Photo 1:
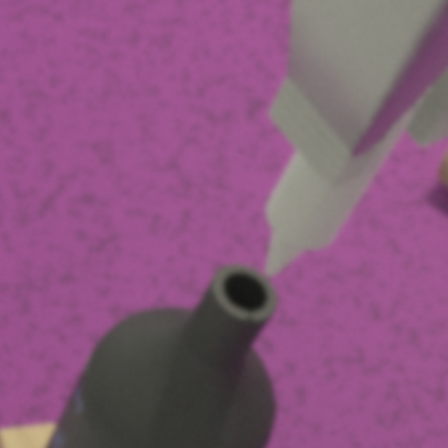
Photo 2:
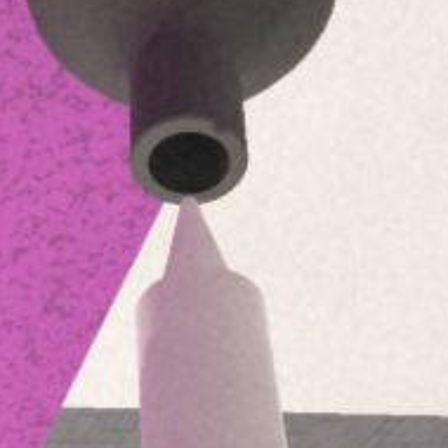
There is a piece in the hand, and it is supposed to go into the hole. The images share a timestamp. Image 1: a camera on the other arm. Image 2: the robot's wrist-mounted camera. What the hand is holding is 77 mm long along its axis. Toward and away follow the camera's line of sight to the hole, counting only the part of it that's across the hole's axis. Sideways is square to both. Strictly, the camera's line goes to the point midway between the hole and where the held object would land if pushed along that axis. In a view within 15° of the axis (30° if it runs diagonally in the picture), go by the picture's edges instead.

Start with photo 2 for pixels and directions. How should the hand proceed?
Swing the piece's tail end 3° to the left, pivoting on its tip. Shift the piece 2 mm further from the camera. Then slide it straight in.
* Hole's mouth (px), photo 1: [245, 291]
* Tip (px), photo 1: [270, 272]
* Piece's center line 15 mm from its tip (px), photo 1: [294, 230]
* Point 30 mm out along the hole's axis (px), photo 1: [297, 207]
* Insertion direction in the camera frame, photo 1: [-0.32, 0.51, 0.80]
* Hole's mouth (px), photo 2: [188, 163]
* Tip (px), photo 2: [188, 202]
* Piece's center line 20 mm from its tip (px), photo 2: [200, 317]
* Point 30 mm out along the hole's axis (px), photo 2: [195, 330]
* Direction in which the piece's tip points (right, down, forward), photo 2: [-0.05, -0.76, 0.65]
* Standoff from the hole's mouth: 10 mm
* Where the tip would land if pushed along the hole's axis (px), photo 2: [186, 149]
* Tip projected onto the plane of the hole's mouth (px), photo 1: [253, 299]
